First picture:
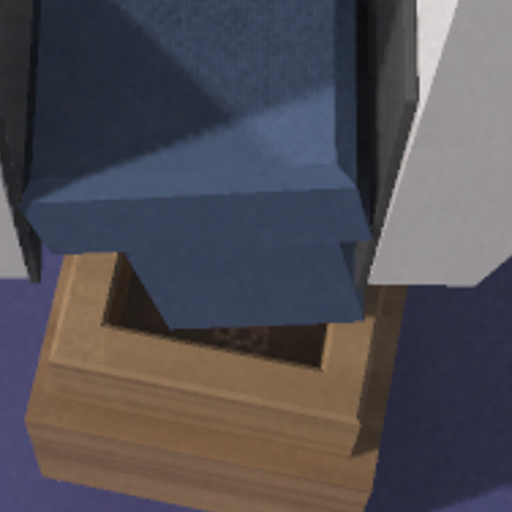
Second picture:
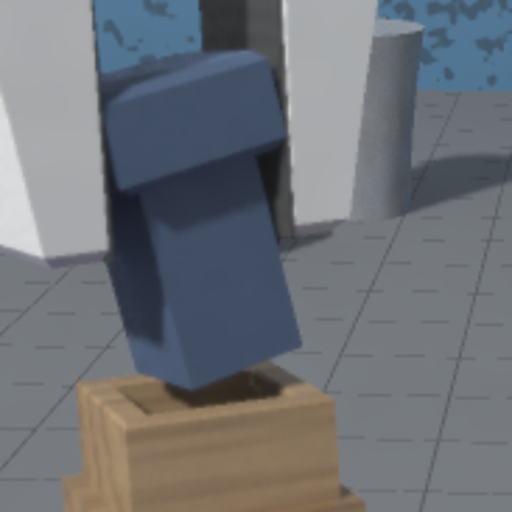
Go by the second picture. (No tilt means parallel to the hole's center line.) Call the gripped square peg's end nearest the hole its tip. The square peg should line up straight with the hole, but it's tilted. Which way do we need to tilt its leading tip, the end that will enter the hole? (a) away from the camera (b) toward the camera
b
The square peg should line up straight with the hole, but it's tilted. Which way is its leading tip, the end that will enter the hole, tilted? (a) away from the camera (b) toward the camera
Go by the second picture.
a
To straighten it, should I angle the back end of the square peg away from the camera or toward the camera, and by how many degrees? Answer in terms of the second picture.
Away from the camera, 3 degrees
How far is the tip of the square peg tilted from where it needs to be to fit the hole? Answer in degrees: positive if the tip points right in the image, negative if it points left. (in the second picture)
+11°
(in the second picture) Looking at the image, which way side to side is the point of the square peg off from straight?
Right
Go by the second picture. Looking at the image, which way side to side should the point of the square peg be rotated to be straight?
Left
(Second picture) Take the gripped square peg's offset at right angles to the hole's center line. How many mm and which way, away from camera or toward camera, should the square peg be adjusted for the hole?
0.7 mm toward the camera.
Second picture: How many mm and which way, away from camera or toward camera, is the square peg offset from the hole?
0.7 mm away from the camera.
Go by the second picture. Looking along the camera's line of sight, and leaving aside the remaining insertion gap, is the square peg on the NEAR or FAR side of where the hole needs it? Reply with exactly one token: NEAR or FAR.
FAR
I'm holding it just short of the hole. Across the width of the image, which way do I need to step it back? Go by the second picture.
To the left.
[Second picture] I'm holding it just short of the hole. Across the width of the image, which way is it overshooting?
To the right.
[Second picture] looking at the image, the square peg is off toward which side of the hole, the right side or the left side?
the right side
